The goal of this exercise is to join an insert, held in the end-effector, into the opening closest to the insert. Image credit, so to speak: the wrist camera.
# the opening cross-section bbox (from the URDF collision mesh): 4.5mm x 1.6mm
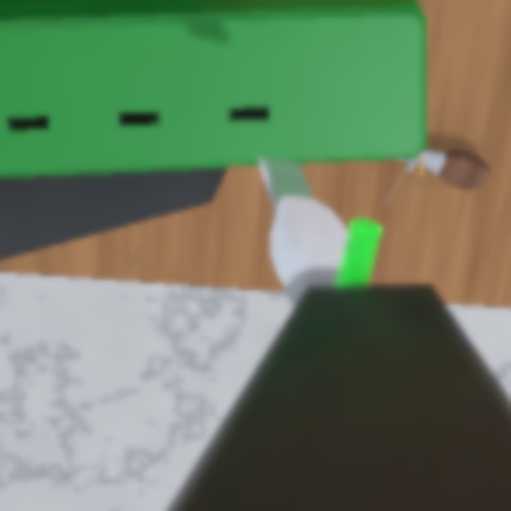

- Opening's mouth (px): (249, 114)
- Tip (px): (279, 164)
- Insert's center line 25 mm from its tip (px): (318, 268)
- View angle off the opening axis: 18°
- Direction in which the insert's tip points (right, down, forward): [-0.19, -0.48, 0.85]
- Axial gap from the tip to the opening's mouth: 18 mm
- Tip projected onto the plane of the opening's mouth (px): (274, 110)
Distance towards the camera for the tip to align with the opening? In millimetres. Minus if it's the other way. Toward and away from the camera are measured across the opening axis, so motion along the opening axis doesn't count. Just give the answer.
0
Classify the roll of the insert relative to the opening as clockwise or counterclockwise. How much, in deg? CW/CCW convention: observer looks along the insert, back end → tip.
Clockwise, 14°
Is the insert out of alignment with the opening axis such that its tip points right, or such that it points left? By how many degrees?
Left, 6°
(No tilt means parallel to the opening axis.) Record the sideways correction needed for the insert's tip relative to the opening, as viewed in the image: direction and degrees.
Right, 6°
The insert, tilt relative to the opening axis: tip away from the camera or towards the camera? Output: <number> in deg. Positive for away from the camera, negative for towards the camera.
-2
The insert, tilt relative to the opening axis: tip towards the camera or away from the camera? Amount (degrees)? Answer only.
Towards, 2°
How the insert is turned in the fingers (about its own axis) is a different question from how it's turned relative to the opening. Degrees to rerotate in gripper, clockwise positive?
-14°
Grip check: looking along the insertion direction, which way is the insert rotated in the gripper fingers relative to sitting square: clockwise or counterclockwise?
Clockwise
